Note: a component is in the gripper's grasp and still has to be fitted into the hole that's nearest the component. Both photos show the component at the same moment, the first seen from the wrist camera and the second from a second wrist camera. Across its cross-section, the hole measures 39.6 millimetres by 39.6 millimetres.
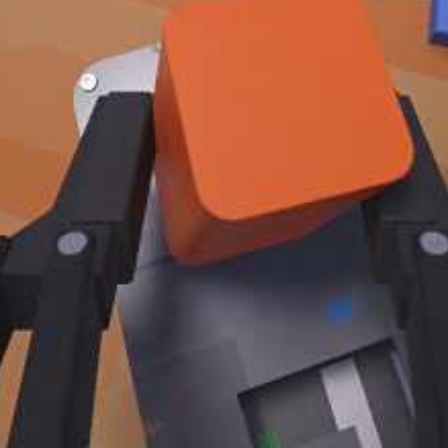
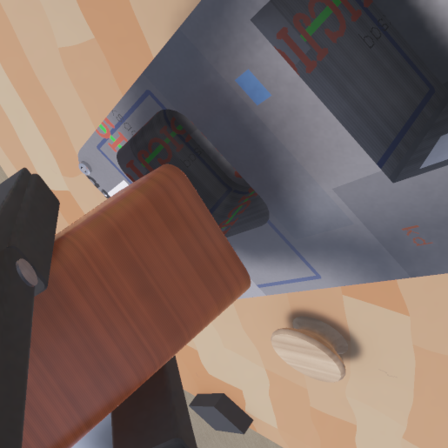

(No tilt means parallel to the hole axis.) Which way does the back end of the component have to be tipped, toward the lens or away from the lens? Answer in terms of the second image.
Away from the lens

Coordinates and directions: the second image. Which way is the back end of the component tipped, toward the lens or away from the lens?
Toward the lens

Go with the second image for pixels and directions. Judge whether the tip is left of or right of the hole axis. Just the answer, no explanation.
right

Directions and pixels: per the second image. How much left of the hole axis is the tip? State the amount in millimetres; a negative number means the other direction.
-8

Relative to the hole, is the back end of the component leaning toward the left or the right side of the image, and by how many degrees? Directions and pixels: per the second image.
Toward the left side, 10 degrees

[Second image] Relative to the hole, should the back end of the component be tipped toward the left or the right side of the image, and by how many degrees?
Toward the right side, 10 degrees

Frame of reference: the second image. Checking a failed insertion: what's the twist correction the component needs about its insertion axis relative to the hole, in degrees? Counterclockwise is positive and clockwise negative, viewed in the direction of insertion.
3°

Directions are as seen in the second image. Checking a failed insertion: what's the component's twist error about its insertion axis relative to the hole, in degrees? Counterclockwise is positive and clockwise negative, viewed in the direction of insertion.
-3°

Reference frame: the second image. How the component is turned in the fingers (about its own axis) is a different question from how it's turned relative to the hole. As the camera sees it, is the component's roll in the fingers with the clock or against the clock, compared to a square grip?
against the clock

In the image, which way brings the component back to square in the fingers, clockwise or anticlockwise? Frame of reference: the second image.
clockwise
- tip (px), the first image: (229, 175)
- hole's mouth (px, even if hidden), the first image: (253, 164)
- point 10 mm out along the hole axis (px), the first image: (253, 158)
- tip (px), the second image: (177, 236)
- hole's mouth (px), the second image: (184, 185)
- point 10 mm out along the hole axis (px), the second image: (163, 208)
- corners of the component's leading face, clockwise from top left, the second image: (112, 194), (175, 157), (260, 289), (178, 295)
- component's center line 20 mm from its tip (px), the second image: (121, 279)
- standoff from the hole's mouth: 14 mm
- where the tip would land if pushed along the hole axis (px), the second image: (207, 200)
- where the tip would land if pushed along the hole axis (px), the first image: (231, 183)
